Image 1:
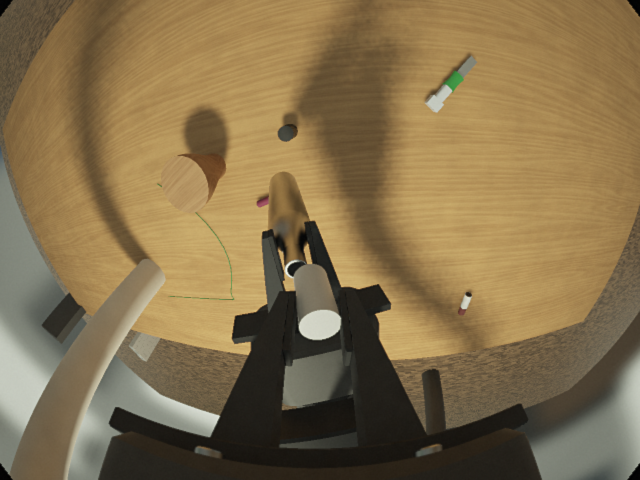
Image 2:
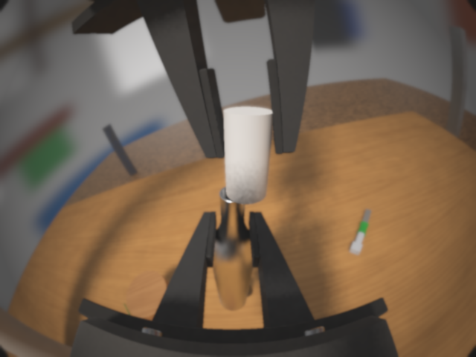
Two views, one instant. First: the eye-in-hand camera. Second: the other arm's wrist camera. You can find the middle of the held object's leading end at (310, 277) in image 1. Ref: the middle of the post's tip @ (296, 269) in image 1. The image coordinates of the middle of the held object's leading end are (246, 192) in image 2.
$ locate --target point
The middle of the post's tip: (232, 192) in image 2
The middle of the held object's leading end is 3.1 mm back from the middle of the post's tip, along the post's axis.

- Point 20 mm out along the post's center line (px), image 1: (302, 302)
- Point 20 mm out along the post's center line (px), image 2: (232, 143)
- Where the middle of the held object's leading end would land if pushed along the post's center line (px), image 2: (246, 198)
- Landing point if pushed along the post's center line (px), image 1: (309, 273)
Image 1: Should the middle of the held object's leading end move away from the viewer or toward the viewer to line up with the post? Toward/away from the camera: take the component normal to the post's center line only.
Toward
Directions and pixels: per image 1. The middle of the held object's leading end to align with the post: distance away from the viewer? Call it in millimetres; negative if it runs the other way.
-3
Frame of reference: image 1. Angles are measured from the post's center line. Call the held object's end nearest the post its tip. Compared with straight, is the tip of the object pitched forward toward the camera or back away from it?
The tip is pitched back away from the camera.
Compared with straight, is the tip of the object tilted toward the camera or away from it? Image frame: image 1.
The tip is tilted 3° away from the camera.
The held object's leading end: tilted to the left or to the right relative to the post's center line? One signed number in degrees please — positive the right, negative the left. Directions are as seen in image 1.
1
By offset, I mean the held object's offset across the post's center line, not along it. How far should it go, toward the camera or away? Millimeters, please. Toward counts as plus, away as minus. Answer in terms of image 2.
-3 mm
